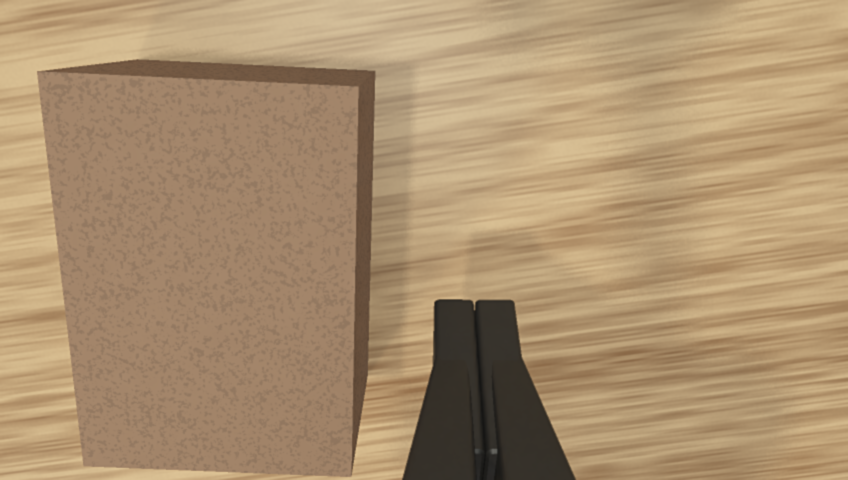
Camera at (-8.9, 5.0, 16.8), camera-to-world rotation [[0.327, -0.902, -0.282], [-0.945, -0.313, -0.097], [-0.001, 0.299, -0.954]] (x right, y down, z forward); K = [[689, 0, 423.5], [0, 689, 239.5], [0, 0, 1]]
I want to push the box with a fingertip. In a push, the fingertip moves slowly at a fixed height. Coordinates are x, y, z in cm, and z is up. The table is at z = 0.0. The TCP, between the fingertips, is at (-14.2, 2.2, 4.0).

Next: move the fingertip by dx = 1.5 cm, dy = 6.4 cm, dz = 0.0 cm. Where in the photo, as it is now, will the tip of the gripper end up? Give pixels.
(179, 158)

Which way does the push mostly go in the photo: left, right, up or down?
left

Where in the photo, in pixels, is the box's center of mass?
(238, 256)

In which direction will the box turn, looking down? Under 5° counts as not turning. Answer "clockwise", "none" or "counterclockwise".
counterclockwise

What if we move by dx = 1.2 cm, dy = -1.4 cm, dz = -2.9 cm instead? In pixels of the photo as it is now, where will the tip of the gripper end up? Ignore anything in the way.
(537, 254)

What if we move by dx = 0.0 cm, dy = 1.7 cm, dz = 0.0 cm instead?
(391, 305)

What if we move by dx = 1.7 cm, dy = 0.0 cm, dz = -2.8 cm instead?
(488, 219)

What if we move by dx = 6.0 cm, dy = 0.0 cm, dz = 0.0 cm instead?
(589, 40)

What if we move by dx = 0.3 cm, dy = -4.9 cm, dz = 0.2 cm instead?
(701, 394)

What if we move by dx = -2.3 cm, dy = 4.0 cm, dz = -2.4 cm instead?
(275, 320)
